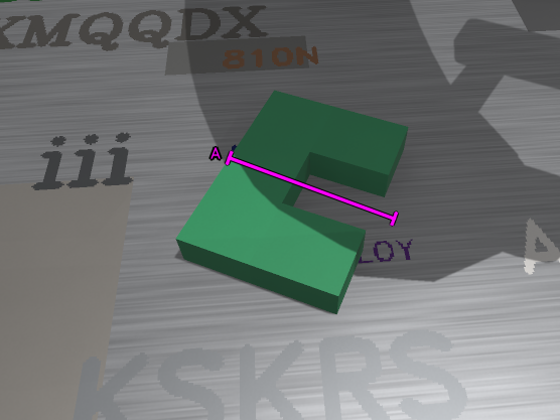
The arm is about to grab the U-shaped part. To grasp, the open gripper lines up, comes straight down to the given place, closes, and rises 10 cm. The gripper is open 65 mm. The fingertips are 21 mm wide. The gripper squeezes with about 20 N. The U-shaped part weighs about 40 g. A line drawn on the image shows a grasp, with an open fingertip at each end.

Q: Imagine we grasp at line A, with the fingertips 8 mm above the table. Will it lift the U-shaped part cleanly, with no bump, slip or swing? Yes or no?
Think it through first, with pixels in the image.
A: Open fingertips: [229, 157] and [394, 218]
Way in: clear.
The fingers overlap it by 5 mm from their tips.
Width at the pads: 25 mm
Once gripped, the pads press on it head-on.
Weight: about 40 g
Center of mass: [295, 187], 13 mm horizontally from the middle of where it's gripped
The pads can hold that.
Answer: Yes
